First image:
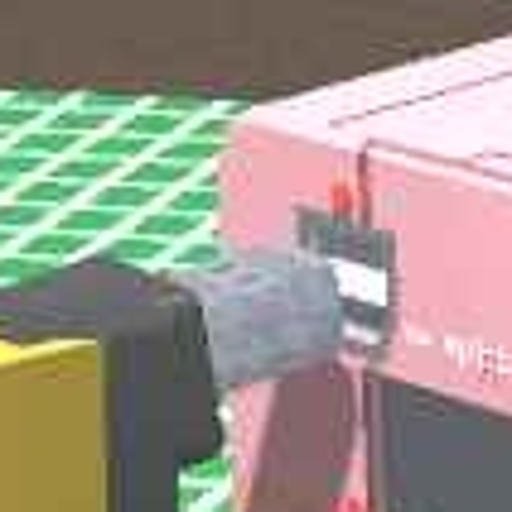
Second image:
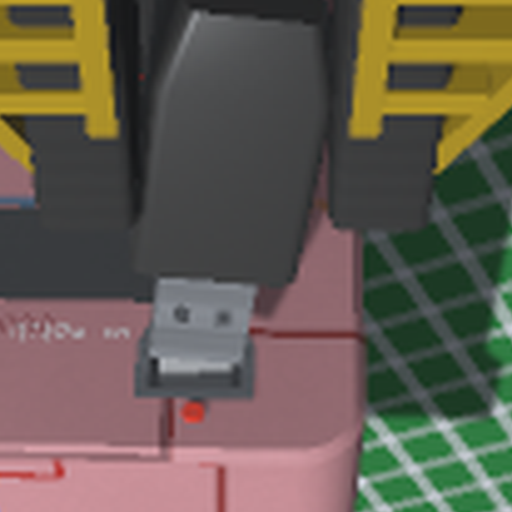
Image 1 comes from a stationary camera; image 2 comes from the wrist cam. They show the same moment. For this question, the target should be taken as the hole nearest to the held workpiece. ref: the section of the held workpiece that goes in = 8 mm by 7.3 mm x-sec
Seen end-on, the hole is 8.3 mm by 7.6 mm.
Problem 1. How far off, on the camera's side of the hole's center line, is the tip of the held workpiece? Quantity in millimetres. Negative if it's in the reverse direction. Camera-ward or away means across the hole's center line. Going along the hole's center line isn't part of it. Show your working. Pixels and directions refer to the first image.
The first image: tip at (313, 296), hole at (348, 285)
The second image: tip at (195, 332), hole at (195, 353)
Let g be the gap along the axis, d the offset away from the first image's camera, and s the offset downward in the first image
s ≈ 0.0 mm
In the first image it looks 2.5 mm out along the axis: 0.8 g + 0.6 d = 2.5
In the second image it looks 0.0 mm across the axis (right is positive): 0.94 d - 0.33 s = 0.0
Solving: g = 3.1 mm, d = 0.0 mm
So: 0.0
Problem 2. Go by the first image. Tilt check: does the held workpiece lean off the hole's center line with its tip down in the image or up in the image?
up
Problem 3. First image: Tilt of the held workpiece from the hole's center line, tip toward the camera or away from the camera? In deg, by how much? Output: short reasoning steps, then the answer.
If it were straight, the held workpiece would be seen about 54° from end-on
It's seen about 63° from end-on
Its back end leans 63 - 54 = 9° away from the camera, so its tip points toward the camera
So: 9 degrees toward
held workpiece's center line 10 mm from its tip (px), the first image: (189, 342)
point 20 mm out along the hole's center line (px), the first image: (118, 354)
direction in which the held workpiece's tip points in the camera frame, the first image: [0.91, -0.34, 0.24]
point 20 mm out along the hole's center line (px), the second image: (192, 203)
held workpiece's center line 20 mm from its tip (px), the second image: (224, 158)
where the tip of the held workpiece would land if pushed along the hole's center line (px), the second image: (195, 353)
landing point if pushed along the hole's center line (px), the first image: (348, 285)
